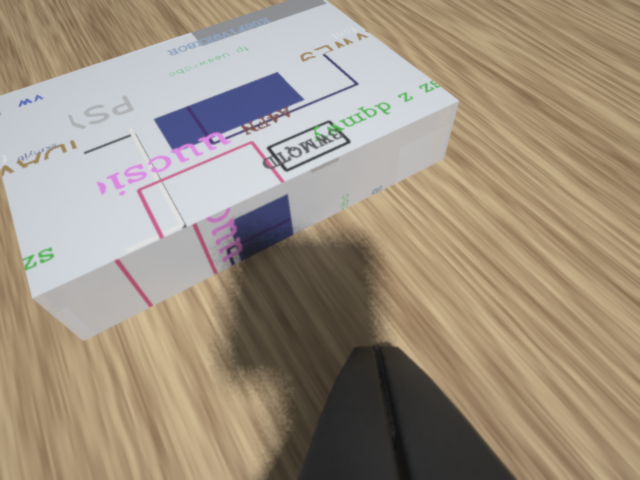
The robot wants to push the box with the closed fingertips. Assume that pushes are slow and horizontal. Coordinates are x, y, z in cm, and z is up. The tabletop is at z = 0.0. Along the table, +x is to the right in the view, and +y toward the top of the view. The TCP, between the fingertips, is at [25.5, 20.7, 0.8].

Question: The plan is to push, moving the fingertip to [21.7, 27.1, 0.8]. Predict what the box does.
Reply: It slides along with almost no turn.

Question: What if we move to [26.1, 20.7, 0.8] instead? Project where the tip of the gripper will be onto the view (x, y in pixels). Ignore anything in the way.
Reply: [399, 350]

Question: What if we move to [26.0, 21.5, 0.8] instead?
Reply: [391, 322]

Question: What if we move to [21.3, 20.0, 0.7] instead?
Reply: [209, 380]
